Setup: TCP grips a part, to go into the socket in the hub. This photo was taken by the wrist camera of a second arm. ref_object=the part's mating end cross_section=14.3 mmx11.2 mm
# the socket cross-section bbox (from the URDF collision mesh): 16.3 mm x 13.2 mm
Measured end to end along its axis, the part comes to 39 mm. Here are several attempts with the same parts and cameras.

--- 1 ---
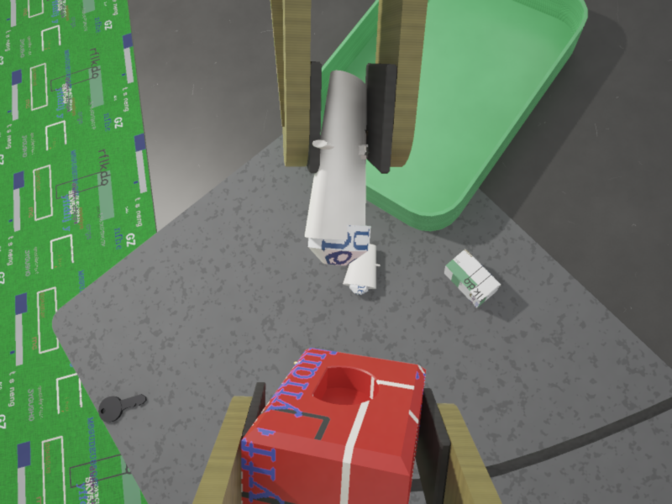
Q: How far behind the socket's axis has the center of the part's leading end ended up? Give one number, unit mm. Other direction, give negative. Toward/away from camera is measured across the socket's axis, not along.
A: 5.3
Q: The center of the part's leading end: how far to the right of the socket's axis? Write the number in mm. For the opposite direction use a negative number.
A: -3.1
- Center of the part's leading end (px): (334, 263)
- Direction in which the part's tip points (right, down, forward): [-0.08, 0.99, 0.07]

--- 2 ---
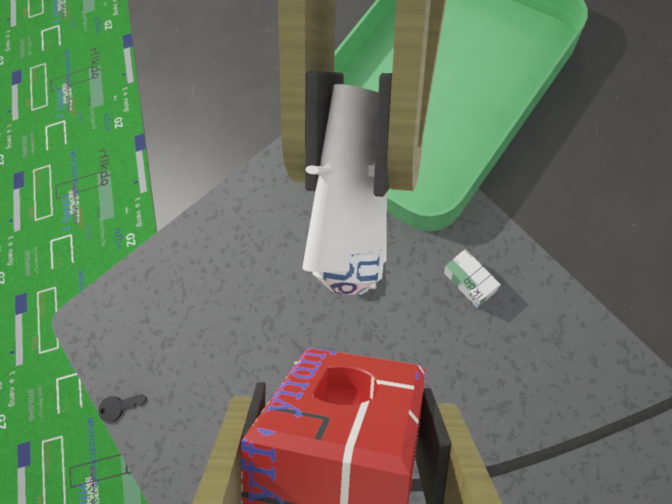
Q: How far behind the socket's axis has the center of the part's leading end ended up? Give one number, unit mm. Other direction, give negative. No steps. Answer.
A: -3.1
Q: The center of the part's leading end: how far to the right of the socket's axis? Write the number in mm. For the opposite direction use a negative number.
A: -0.5
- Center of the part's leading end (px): (345, 290)
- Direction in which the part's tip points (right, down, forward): [-0.07, 0.98, 0.17]

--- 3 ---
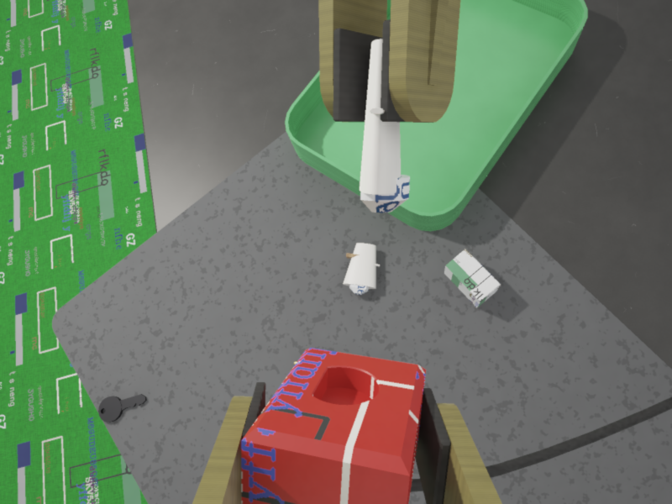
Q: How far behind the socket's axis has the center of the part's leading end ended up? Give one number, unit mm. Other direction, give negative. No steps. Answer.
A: 25.6
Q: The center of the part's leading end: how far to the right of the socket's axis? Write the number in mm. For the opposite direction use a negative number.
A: 6.1
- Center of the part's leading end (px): (379, 210)
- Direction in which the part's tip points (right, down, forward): [-0.01, 0.97, 0.24]

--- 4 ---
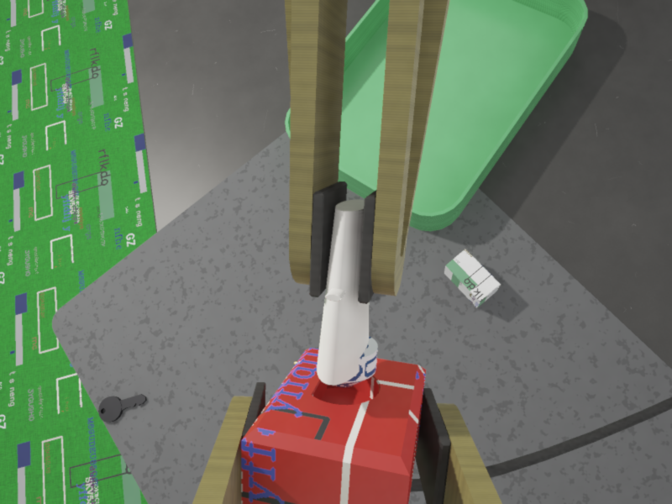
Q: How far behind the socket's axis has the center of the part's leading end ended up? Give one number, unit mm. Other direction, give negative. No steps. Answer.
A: 0.0
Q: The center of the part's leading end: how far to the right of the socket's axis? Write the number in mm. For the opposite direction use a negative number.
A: 0.0
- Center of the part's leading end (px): (342, 379)
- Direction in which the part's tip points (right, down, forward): [-0.05, 0.96, 0.26]

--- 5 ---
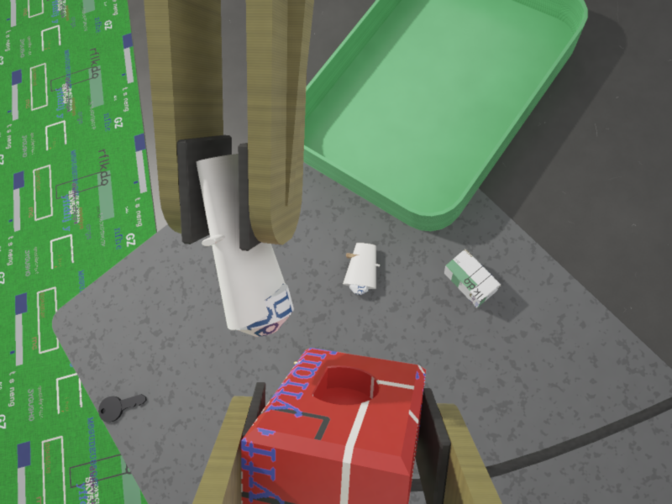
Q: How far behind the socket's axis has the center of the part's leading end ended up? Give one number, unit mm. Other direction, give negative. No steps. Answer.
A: 4.8
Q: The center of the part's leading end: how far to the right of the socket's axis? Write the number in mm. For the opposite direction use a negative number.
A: -17.4
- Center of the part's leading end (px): (266, 330)
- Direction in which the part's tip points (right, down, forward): [0.23, 0.95, 0.19]

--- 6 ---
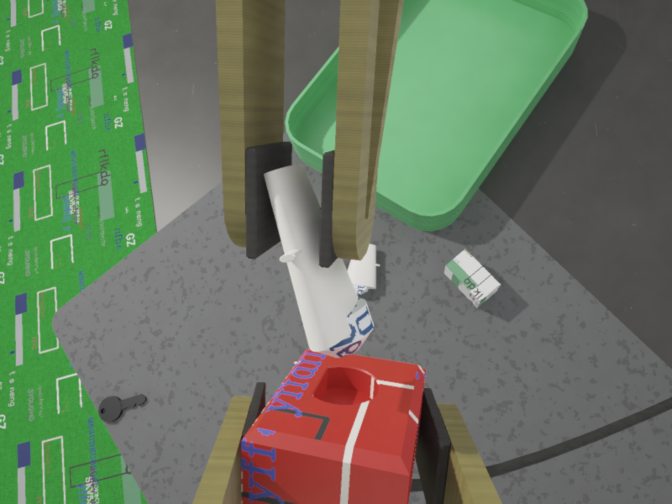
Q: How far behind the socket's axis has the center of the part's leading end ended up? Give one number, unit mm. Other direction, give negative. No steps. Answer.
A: -4.8
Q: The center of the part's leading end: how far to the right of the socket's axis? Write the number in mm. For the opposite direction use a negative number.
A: 0.3
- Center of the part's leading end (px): (346, 350)
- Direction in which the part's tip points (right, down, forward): [0.31, 0.94, 0.15]

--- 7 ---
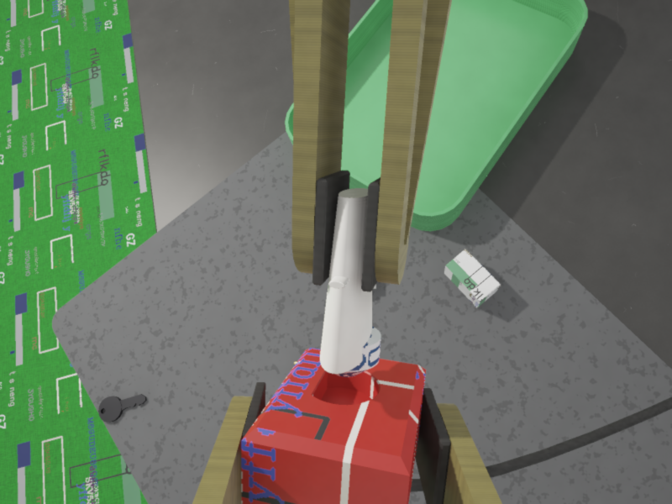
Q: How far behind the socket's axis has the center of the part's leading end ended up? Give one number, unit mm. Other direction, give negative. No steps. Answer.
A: -0.1
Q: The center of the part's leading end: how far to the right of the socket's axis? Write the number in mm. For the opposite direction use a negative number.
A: 0.6
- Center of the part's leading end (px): (345, 370)
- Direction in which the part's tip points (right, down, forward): [-0.05, 0.97, 0.26]

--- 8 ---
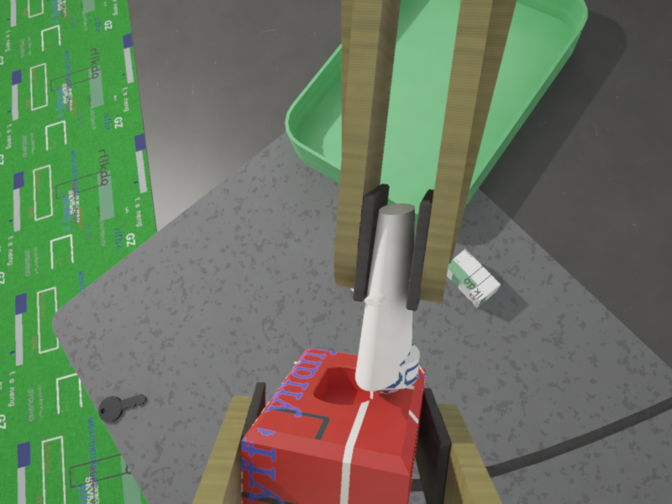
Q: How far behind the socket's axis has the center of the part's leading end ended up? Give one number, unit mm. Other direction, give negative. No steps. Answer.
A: -1.3
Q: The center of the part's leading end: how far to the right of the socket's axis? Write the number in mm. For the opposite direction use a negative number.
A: 8.9
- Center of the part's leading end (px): (382, 386)
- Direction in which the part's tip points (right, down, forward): [-0.05, 0.96, 0.26]
